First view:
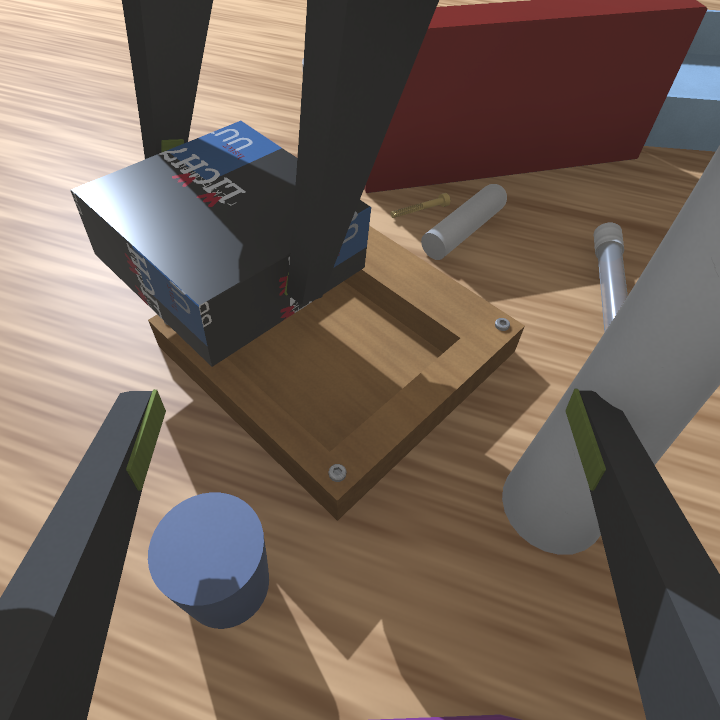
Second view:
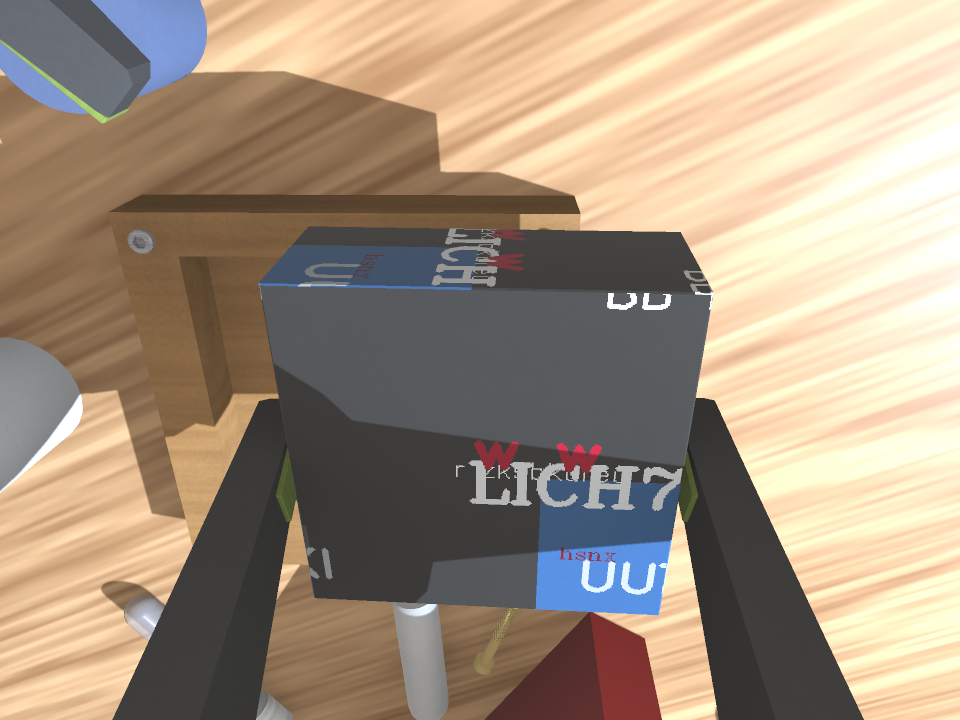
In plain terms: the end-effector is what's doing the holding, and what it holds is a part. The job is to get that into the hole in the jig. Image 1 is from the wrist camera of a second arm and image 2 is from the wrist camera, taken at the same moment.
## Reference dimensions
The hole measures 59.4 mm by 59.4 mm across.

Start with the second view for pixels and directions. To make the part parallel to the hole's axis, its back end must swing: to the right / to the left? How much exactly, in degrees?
right, 1 degree

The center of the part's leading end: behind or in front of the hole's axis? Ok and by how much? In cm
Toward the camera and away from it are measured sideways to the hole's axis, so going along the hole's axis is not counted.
in front, 2.03 cm

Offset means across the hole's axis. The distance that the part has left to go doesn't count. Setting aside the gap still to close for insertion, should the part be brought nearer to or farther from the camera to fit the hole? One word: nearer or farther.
farther

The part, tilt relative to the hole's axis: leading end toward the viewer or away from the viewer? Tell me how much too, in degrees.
toward, 3 degrees
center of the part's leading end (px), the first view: (232, 261)
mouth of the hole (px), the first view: (332, 337)
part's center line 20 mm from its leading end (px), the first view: (224, 208)
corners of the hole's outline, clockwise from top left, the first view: (202, 336), (334, 250), (460, 338), (329, 451)
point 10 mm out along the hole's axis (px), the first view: (332, 316)
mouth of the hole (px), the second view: (343, 390)
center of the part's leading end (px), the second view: (491, 387)
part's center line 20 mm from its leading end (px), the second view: (484, 455)
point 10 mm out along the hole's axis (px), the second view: (333, 415)
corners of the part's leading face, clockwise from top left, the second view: (308, 225), (680, 231), (640, 519), (346, 506)
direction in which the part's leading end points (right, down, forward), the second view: [0.07, -0.49, 0.87]
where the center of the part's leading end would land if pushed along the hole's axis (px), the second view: (493, 339)
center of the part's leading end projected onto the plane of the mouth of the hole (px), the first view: (240, 305)
